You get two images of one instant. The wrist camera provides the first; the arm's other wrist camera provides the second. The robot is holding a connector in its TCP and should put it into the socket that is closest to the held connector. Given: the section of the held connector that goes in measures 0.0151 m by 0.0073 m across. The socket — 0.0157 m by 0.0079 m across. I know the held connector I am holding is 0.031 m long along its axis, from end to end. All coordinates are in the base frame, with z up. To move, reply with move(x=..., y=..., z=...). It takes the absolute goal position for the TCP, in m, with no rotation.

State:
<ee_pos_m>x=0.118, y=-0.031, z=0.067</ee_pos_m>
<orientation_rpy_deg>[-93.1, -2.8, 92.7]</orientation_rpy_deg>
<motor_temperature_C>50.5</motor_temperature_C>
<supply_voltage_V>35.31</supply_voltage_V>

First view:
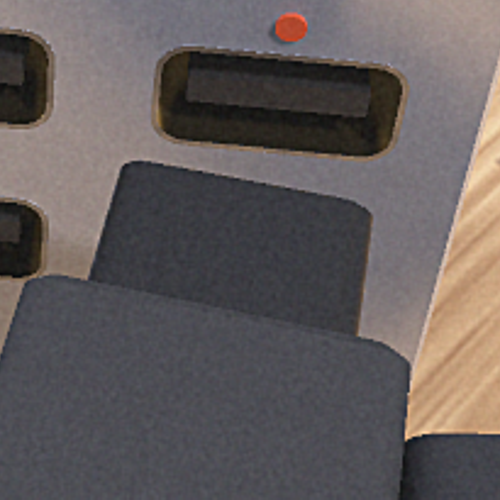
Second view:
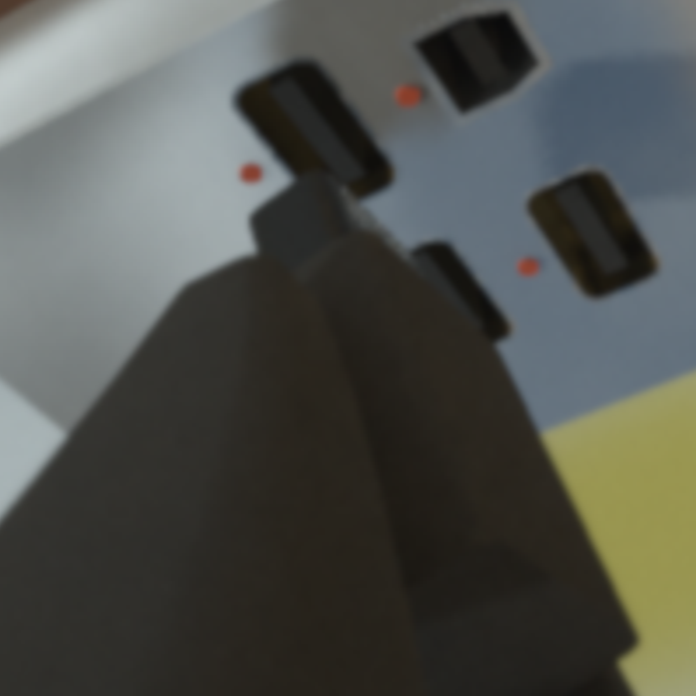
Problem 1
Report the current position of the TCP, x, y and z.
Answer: x=0.118, y=-0.031, z=0.067
